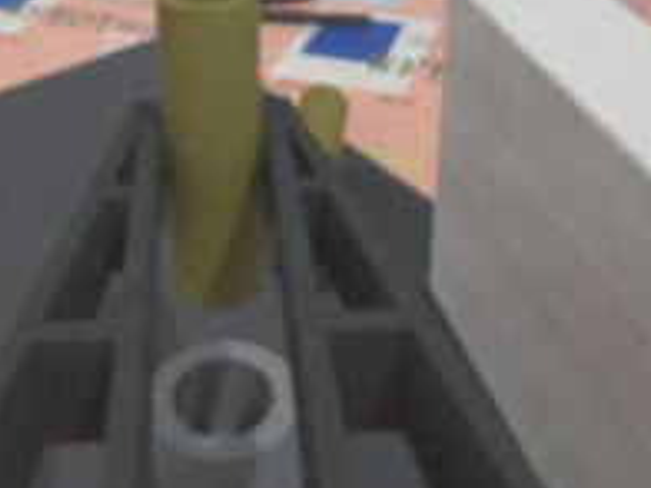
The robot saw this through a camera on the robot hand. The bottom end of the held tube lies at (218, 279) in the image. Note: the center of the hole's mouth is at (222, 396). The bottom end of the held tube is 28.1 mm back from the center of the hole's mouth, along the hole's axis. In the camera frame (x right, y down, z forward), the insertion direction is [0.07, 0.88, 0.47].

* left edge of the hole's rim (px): (171, 400)
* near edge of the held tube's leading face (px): (221, 309)
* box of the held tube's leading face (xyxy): [173, 250, 263, 309]
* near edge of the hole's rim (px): (226, 438)
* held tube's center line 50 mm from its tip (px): (208, 28)
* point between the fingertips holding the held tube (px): (212, 125)
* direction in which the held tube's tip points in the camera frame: [0.04, 0.89, 0.45]
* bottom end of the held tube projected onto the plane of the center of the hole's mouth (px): (227, 390)
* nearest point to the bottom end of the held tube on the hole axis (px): (213, 284)
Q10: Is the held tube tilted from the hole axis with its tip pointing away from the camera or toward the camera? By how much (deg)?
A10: toward, 2°
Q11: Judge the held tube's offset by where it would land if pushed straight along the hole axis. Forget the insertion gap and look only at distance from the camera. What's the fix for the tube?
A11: Move it toward the camera.
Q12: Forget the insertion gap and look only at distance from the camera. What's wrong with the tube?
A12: Too far from the camera.
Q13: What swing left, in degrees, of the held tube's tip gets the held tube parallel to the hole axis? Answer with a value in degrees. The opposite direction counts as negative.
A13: -2
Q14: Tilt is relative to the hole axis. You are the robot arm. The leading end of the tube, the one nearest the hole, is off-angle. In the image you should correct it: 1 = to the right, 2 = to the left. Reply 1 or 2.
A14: 1
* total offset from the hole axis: 2 mm
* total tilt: 2°
